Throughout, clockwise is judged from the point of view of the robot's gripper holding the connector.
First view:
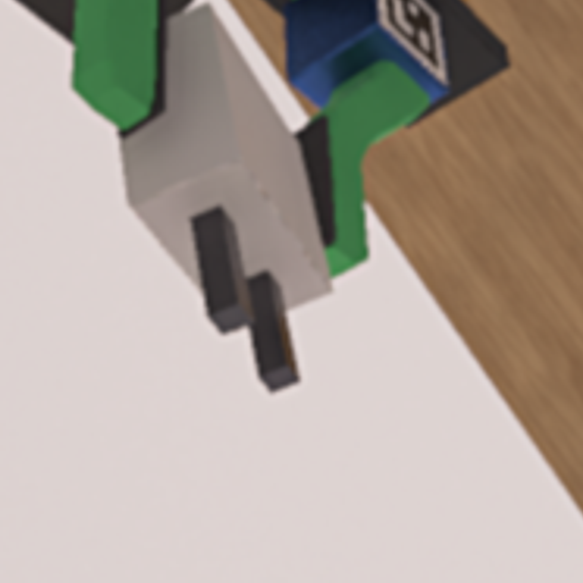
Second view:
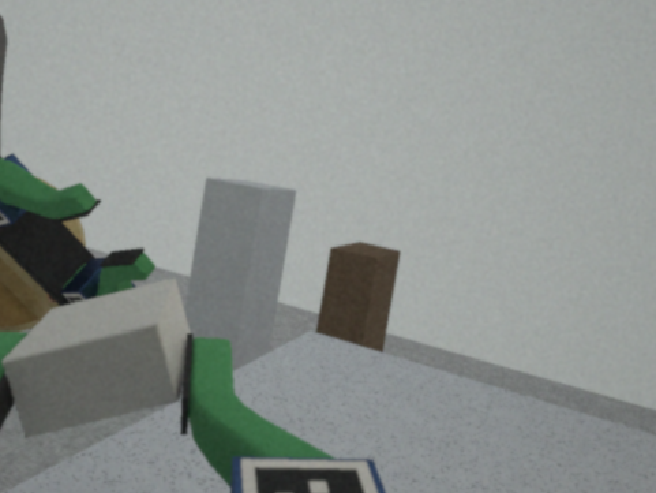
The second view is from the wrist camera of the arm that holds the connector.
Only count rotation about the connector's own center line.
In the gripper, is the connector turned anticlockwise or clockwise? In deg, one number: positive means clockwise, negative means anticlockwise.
-17

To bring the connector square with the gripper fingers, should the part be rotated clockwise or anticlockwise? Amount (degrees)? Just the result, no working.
Clockwise, 17°
